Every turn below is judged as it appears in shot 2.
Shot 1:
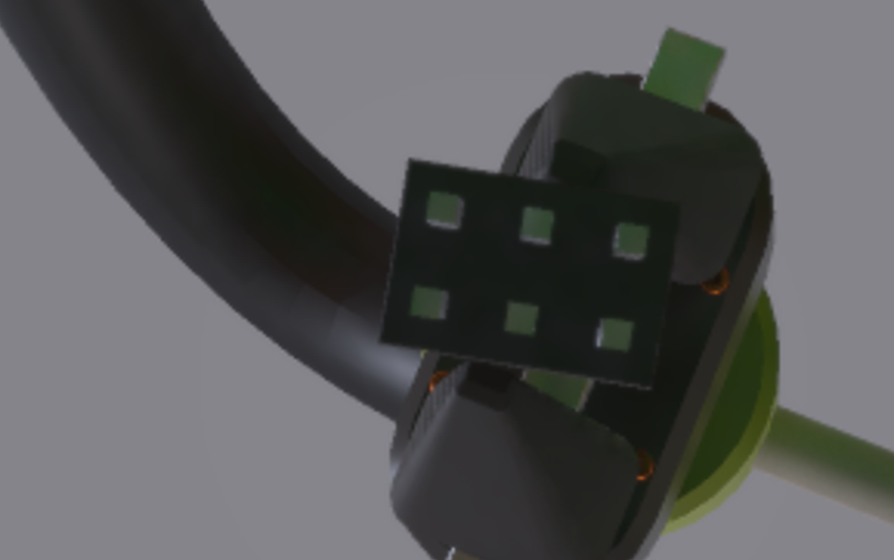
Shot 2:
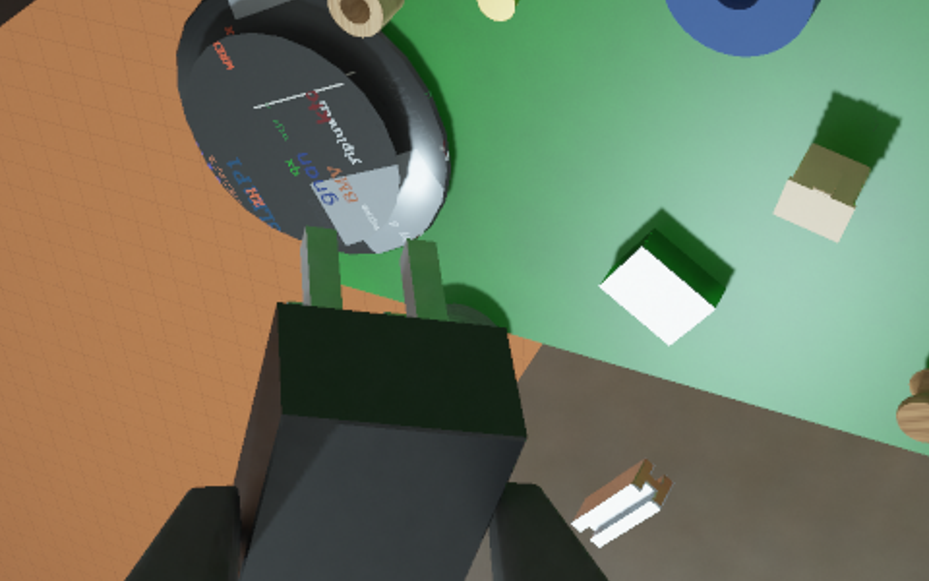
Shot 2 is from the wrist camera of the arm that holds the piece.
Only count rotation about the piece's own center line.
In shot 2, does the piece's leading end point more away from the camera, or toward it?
Away
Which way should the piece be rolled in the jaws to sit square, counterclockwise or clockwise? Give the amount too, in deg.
Counterclockwise, 12.7 deg
